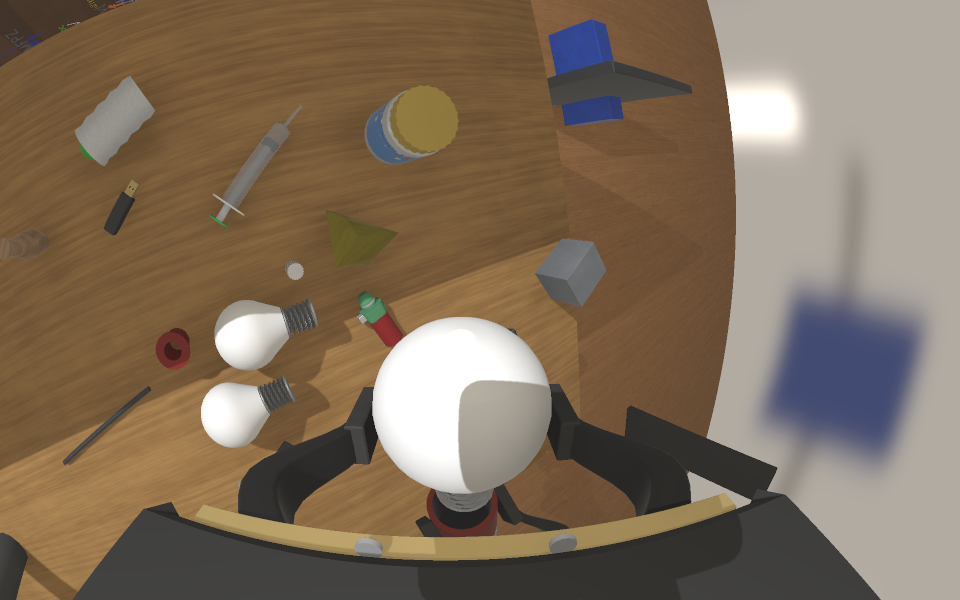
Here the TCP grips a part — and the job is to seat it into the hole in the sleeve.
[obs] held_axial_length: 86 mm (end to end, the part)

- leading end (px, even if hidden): x=464, y=487
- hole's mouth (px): x=461, y=502
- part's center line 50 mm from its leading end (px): x=462, y=421
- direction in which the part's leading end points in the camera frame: [-0.01, 0.82, 0.57]
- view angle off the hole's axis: 25°
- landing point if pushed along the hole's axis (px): x=465, y=497
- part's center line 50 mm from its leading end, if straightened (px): x=455, y=419

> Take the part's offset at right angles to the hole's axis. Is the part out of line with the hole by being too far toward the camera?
No

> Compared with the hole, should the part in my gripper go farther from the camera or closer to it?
It should go closer to the camera.

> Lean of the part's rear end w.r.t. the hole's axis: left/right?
right

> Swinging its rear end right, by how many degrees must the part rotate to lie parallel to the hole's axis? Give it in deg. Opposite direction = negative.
-3

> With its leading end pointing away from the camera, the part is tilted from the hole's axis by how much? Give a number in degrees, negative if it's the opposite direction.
1

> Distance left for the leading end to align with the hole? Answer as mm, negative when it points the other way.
2.0
